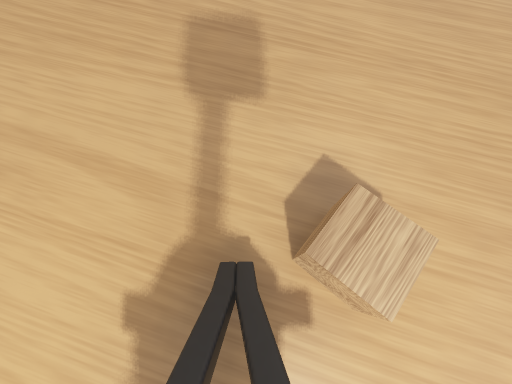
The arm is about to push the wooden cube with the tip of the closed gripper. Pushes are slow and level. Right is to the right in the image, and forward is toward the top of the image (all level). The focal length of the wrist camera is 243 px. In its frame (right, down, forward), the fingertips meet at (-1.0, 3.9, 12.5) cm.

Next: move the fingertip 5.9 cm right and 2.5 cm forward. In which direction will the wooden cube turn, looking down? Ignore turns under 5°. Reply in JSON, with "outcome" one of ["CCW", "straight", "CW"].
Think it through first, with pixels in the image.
The push goes from (236, 268) to (346, 220).
In the image, it goes mostly right.
The center of mass is at (354, 251). Projected to the push's height, it's at (350, 252).
The push's line passes above the center of mass.
Pushing right, above the center of mass, turns it clockwise.
Answer: {"outcome": "CW"}

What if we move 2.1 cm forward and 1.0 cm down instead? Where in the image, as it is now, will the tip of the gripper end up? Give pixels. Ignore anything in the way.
(239, 231)

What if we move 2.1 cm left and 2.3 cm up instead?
(184, 266)
